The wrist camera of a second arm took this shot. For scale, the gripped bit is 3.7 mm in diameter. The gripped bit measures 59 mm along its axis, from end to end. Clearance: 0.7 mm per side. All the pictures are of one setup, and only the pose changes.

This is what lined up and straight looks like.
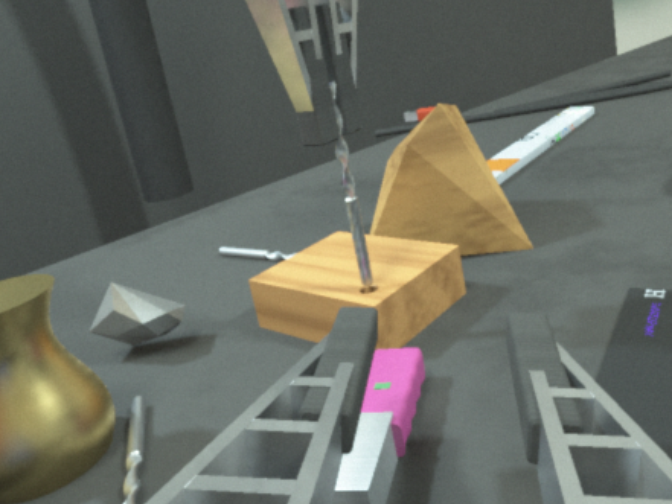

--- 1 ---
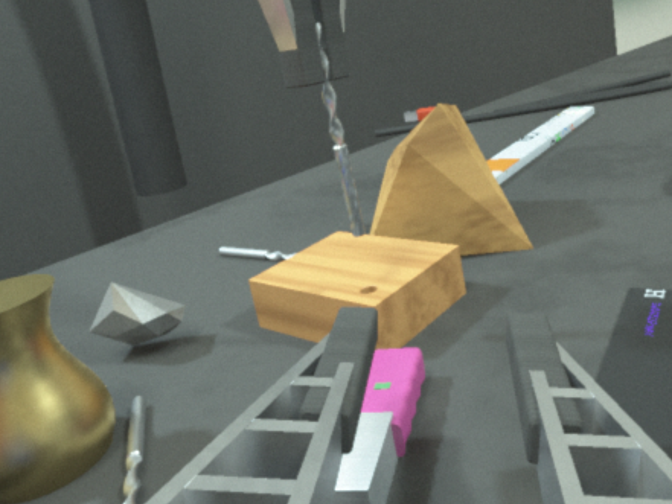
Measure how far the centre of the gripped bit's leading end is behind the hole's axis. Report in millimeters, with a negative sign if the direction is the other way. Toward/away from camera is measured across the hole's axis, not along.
-2.1
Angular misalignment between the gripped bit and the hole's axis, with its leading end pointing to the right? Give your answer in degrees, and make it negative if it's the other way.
+1
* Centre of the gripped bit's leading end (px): (359, 235)
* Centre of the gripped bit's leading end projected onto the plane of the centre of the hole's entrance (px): (370, 291)
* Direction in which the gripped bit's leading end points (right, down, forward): [0.18, 0.95, 0.27]
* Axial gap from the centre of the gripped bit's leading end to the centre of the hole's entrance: 17.6 mm

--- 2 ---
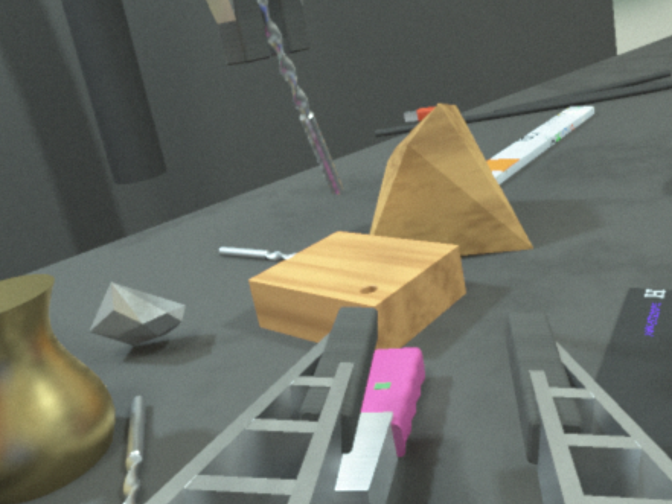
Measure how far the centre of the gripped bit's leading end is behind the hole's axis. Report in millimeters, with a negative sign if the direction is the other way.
+2.2
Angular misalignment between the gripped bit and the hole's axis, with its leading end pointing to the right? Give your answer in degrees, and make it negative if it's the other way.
+9
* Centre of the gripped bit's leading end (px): (337, 190)
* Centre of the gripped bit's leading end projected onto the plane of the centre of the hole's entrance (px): (357, 288)
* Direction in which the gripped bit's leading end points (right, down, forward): [0.24, 0.76, 0.60]
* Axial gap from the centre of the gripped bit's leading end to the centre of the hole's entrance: 30.3 mm
